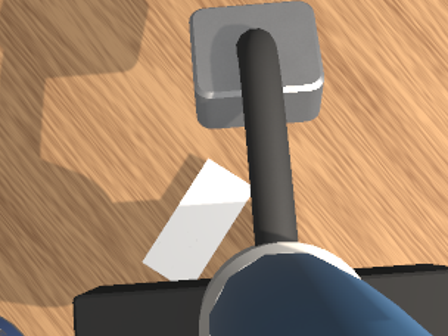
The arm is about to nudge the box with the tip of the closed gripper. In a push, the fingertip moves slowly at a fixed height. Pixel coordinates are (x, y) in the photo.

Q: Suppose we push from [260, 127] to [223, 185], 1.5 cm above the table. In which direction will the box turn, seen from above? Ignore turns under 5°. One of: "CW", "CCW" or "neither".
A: neither
